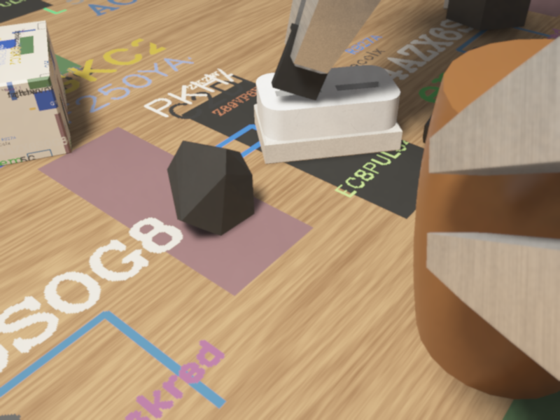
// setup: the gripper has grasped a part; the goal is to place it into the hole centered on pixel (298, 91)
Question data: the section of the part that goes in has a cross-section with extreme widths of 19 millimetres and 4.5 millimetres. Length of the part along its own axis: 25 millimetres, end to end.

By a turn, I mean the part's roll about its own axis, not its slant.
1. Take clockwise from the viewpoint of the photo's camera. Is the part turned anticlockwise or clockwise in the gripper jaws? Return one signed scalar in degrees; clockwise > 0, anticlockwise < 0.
3

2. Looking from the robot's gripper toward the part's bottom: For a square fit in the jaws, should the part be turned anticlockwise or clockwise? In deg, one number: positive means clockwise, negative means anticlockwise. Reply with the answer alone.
-3

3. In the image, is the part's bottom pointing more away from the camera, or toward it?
Away
